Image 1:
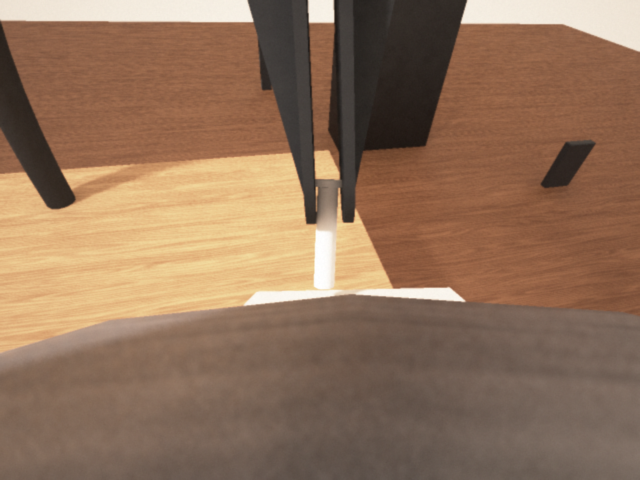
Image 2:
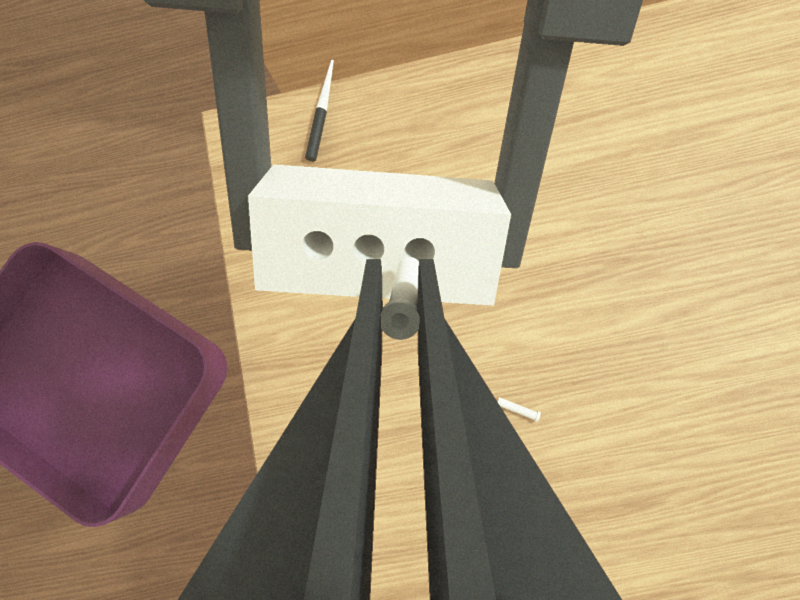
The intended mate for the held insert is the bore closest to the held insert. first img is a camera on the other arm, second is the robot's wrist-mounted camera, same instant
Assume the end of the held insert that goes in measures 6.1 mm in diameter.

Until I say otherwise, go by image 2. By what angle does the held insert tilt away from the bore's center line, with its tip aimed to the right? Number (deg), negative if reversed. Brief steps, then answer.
Tip at (409, 268)
30 mm back along its center line: (400, 316)
If it were straight, that would be at (411, 331)
The difference has a component of 9.8 px to the left
At about 4.84 px/mm, that's 9.8 / 4.84 = 2.0 mm
Its rear end leans asin(2.0 / 30) = 4° that way, so its tip points to the right
So: 4

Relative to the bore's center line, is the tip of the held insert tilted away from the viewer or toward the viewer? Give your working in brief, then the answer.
If it were straight, the held insert would be seen about 26° from end-on
It's seen about 19° from end-on
Its rear end leans 26 - 19 = 7° toward the viewer, so its tip points away from the viewer
So: Away

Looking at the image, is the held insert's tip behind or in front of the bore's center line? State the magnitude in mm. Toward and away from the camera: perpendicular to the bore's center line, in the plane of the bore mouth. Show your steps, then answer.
Image 2: tip at (409, 268), bore at (419, 252)
Image 1: tip at (324, 285), bore at (315, 302)
Let g be the gap along the axis, d the offset away from image 2's camera, and s the offset to the right in image 2
s ≈ -2.9 mm
In image 2 it looks 4.0 mm out along the axis: 0.41 g + 0.91 d + 0.02 s = 4.0
In image 1 it looks 5.1 mm out along the axis: 0.96 g + 0.29 d - 0.01 s = 5.1
Solving: g = 4.6 mm, d = 2.4 mm
So: Behind, 2.4 mm

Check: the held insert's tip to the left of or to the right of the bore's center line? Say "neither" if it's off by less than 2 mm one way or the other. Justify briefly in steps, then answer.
Tip at (409, 268), bore at (419, 252)
Gap along the axis ≈ 4.6 mm
Pushed straight in, it lands at (409, 260)
Its miss has a component of 11.1 px to the left
Scale that way ≈ 3.78 px/mm
Offset = 11.1 / 3.78 = 2.9 mm
So: Left
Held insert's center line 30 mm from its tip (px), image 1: (328, 187)
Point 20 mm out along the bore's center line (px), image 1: (312, 237)
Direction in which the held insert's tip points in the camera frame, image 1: [-0.04, 0.97, 0.23]
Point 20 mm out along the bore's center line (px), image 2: (422, 287)
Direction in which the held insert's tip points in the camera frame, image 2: [0.08, -0.38, 0.92]
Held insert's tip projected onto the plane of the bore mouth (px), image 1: (324, 300)
